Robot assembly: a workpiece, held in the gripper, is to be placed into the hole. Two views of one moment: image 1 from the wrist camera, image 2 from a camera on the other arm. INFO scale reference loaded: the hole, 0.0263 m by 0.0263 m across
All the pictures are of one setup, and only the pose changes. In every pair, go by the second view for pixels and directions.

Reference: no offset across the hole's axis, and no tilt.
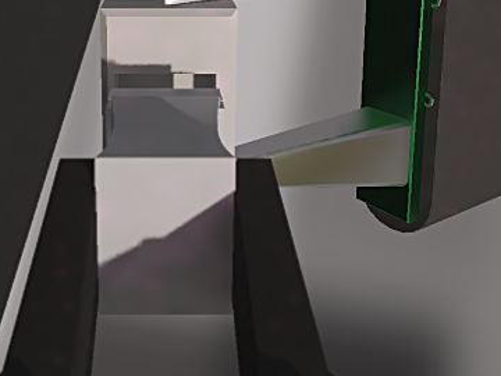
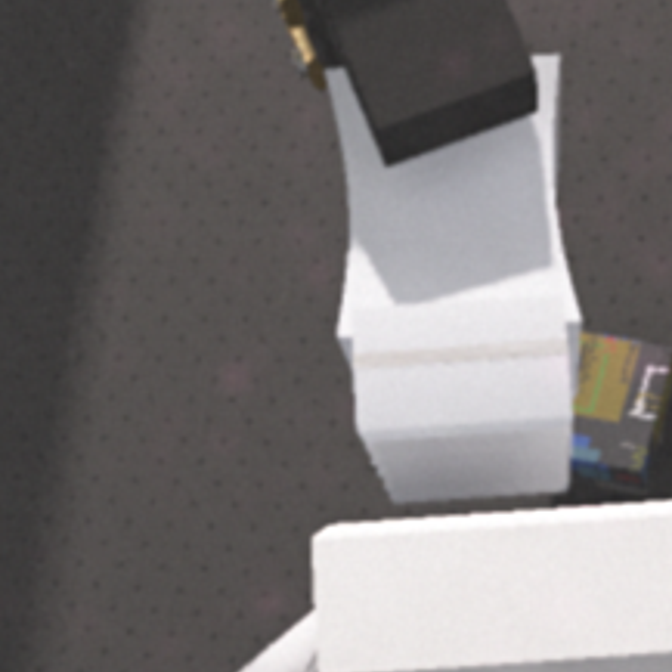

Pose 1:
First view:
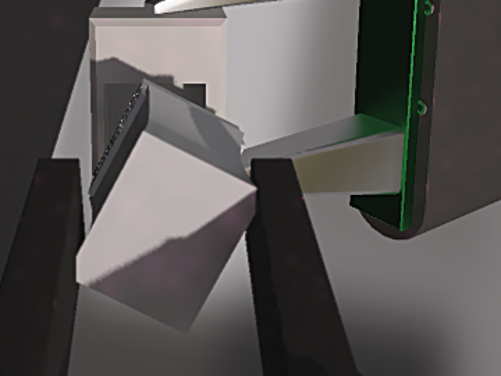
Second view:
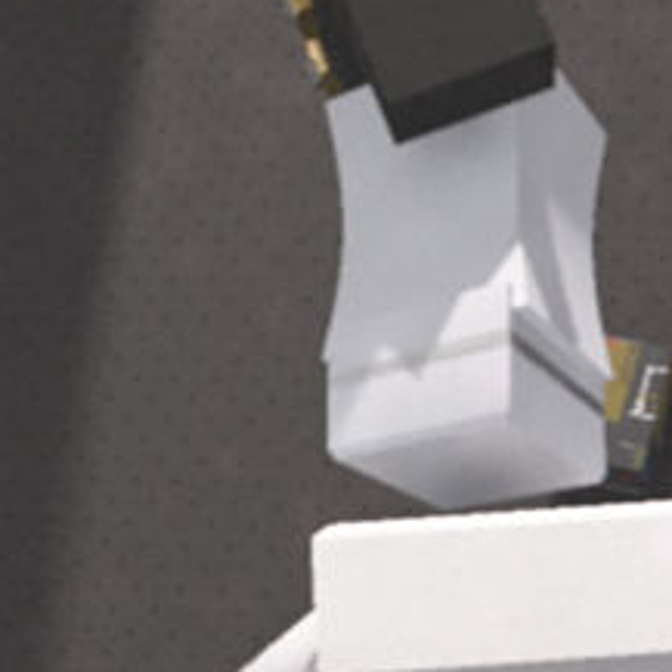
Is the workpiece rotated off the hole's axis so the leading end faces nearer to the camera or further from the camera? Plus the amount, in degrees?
0°
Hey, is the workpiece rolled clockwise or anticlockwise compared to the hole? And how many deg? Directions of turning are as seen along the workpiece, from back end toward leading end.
Clockwise, 27°
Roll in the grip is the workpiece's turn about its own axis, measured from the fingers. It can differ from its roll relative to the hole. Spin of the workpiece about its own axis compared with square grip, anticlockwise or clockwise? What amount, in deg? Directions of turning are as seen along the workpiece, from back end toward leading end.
Clockwise, 27°
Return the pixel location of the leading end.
(472, 471)
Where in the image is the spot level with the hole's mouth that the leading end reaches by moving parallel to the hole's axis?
(477, 547)

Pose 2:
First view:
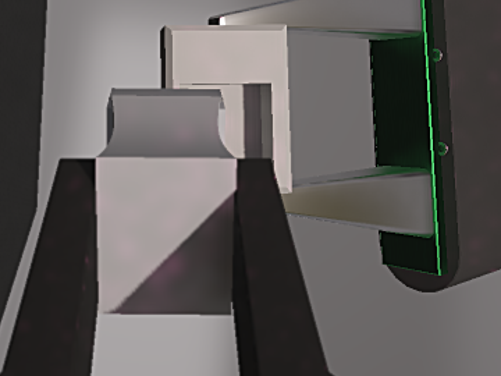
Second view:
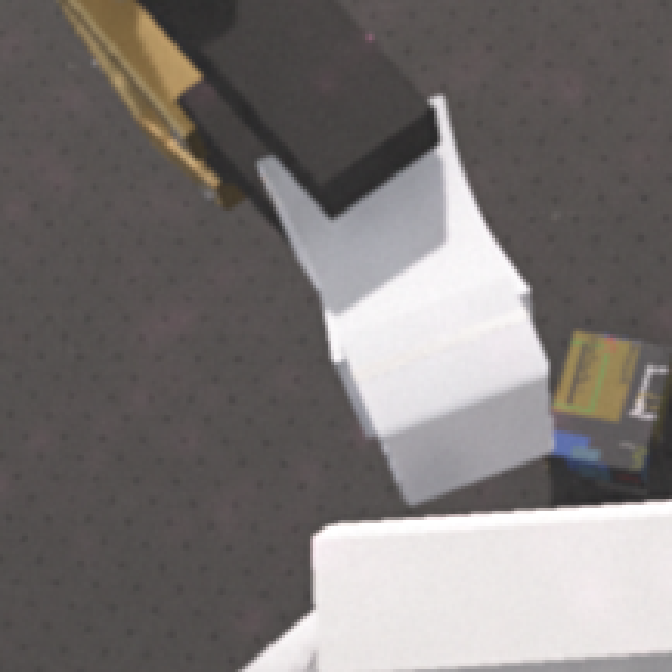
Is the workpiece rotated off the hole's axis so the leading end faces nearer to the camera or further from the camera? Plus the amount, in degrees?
Nearer, 7°
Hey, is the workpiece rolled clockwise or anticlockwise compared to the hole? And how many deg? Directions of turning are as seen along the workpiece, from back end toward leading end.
Clockwise, 1°
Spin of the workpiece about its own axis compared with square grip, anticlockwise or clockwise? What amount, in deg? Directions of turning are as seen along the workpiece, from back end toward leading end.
Clockwise, 1°
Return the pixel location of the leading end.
(474, 445)
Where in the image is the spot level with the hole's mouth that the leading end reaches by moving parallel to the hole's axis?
(484, 586)

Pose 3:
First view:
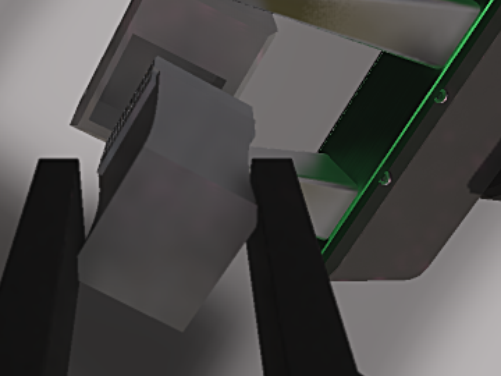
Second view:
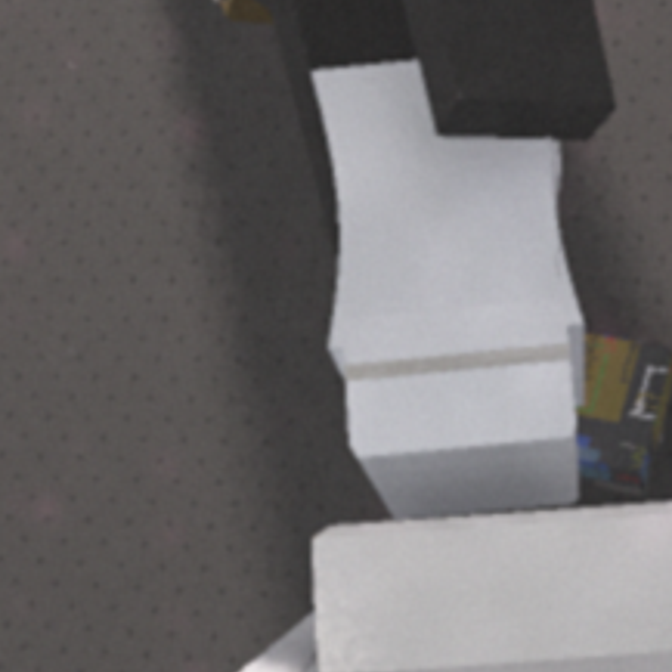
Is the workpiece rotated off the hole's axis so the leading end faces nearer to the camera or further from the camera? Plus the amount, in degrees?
Nearer, 1°
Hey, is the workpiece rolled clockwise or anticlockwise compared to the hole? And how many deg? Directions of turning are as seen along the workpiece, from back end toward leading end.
Clockwise, 2°
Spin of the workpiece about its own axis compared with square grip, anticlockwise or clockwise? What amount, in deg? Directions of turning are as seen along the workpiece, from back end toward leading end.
Clockwise, 29°
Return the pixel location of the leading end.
(475, 482)
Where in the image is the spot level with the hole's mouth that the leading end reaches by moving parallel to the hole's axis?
(479, 540)

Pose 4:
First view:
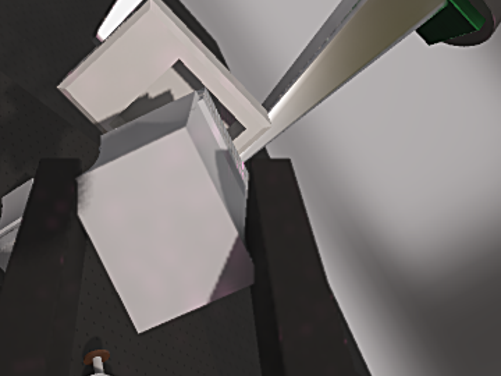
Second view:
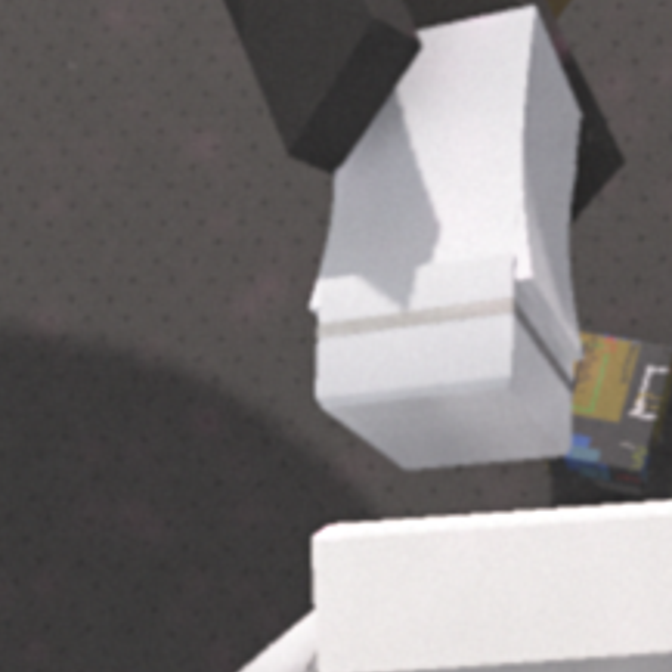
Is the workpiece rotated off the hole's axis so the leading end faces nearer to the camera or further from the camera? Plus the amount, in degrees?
Further, 1°
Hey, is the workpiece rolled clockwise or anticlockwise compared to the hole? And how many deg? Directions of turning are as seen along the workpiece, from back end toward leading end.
Clockwise, 17°
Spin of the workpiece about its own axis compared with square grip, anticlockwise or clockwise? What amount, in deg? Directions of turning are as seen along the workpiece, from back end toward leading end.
Anticlockwise, 26°
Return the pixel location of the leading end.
(451, 432)
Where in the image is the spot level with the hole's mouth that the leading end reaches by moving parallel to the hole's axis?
(458, 555)

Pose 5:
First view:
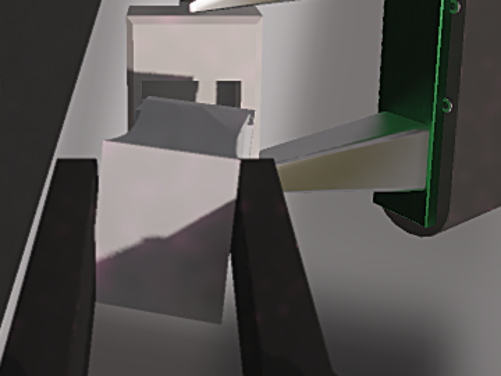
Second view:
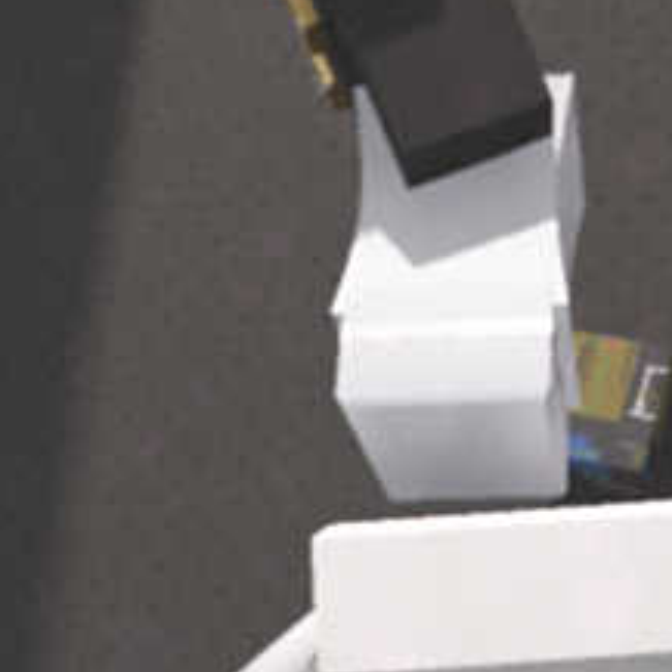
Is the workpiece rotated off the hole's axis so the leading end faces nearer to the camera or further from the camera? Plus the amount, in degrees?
Nearer, 9°
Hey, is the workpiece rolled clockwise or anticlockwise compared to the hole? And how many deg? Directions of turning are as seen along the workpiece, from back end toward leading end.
Clockwise, 5°
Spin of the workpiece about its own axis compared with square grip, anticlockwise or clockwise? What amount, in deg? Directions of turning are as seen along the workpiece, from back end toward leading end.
Clockwise, 6°
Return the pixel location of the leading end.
(460, 454)
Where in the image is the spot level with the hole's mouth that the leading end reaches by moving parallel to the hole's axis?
(466, 552)
